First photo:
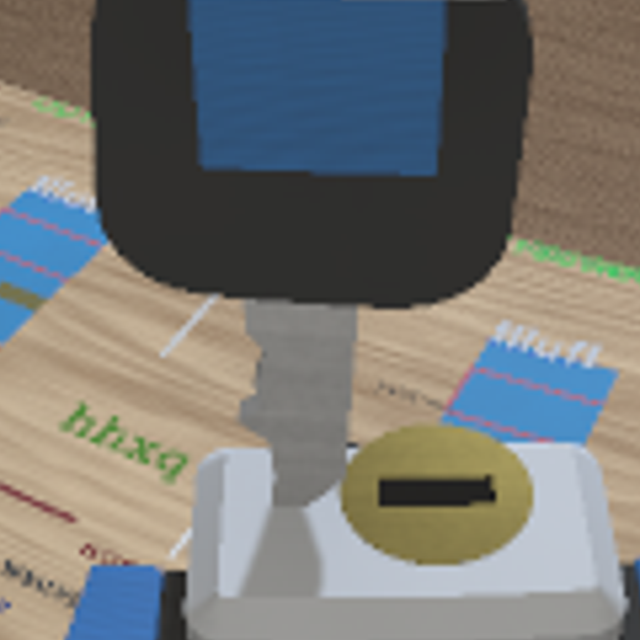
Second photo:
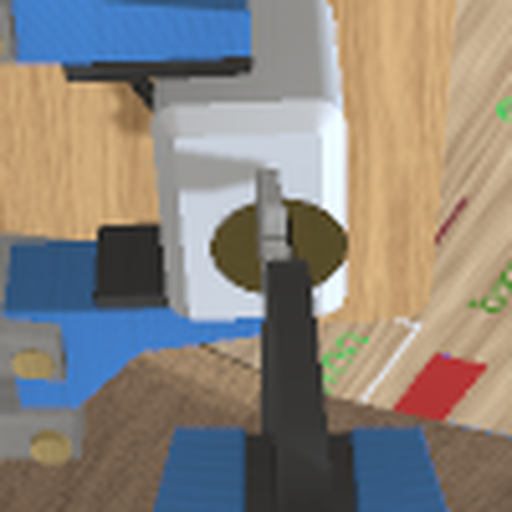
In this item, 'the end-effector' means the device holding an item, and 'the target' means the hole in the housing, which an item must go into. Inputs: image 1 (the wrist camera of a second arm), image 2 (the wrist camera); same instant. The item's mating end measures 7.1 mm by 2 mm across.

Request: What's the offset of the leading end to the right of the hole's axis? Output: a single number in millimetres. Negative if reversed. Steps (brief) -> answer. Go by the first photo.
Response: Leading end at (289, 496), hole at (436, 492)
Gap along the axis ≈ 0.7 mm
Pushed straight in, it lands at (289, 502)
Its miss has a component of 146.7 px to the left
Scale that way ≈ 14.94 px/mm
Offset = 146.7 / 14.94 = 9.8 mm
Answer: -9.8
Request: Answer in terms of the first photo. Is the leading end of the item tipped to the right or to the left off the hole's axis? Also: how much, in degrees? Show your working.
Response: Leading end at (289, 496)
20 mm back along its center line: (300, 269)
If it were straight, that would be at (285, 278)
The difference has a component of 14.3 px to the right
At about 16.99 px/mm, that's 14.3 / 16.99 = 0.8 mm
Its tail end leans asin(0.8 / 20) = 2° that way, so its leading end points to the left
Answer: Left, 2°
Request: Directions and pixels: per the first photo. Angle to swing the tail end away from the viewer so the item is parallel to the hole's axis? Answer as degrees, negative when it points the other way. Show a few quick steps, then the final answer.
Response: If it were straight, the item would be seen about 41° from end-on
It's seen about 43° from end-on
Its tail end leans 43 - 41 = 2° away from the viewer, so its leading end points toward the viewer
Answer: -2
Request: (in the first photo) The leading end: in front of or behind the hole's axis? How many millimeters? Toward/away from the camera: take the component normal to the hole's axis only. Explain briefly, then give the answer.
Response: The first photo: leading end at (289, 496), hole at (436, 492)
The second photo: leading end at (267, 176), hole at (279, 248)
Let g be the gap along the axis, d the offset away from the first photo's camera, and s the offset to the right in the first photo
s ≈ -9.8 mm
In the first photo it looks -1.0 mm out along the axis: 0.65 g + 0.76 d + 0.05 s = -1.0
In the second photo it looks -0.9 mm across the axis (right is positive): 1.0 d - 0.04 s = -0.9
Solving: g = 0.7 mm, d = -1.3 mm
Answer: In front, 1.3 mm
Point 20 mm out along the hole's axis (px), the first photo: (452, 276)
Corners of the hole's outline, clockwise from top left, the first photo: (378, 478), (492, 476), (496, 504), (379, 507)
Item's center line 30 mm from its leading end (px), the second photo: (289, 432)
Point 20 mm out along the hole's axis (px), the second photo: (283, 401)
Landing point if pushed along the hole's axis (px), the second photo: (267, 172)
